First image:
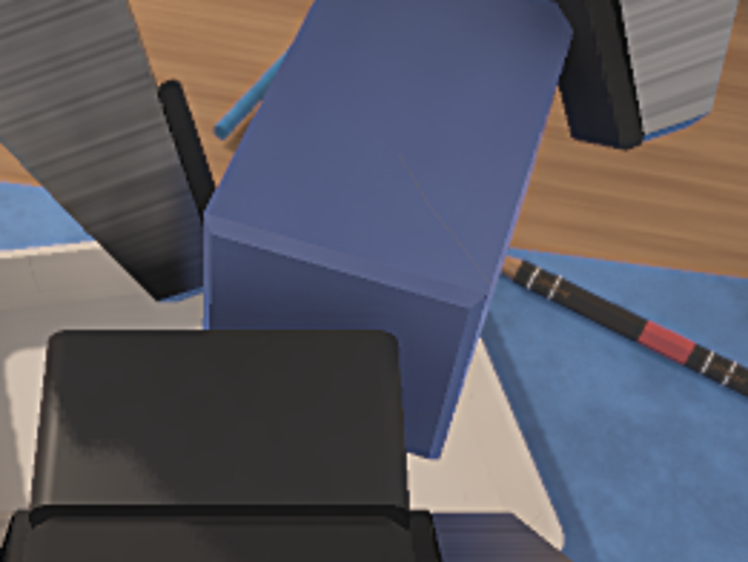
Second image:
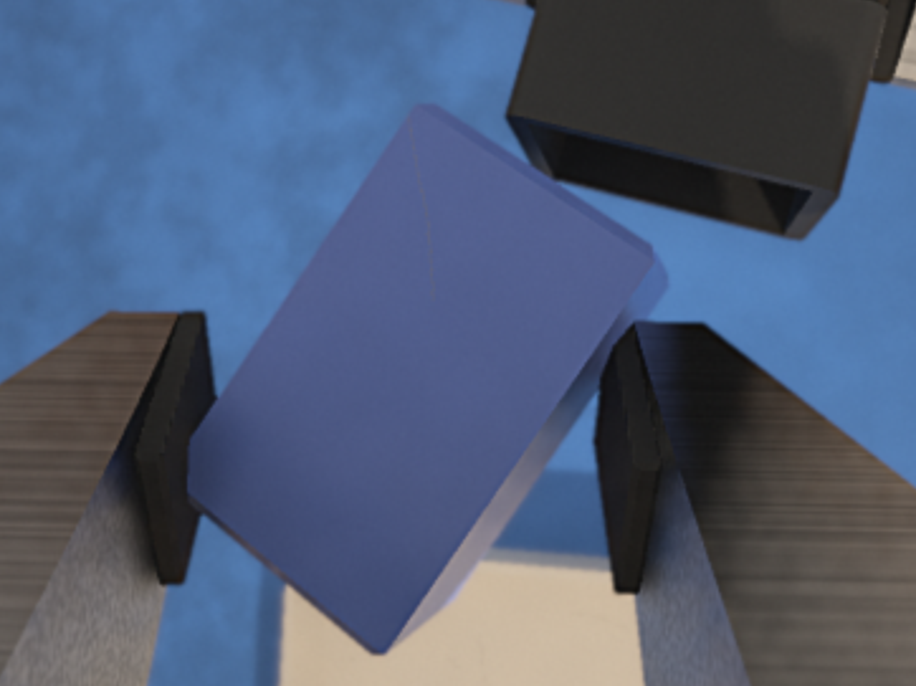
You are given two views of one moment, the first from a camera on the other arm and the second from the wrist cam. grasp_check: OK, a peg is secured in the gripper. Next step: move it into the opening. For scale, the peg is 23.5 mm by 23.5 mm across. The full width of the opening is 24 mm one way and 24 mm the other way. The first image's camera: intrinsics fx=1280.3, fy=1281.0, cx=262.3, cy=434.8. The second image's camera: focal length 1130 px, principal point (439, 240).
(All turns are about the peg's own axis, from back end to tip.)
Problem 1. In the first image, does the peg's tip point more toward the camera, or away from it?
toward
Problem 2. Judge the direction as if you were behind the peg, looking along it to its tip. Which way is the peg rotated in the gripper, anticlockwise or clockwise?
anticlockwise
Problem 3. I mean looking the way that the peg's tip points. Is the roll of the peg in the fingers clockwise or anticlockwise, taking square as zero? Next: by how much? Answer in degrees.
17 deg anticlockwise
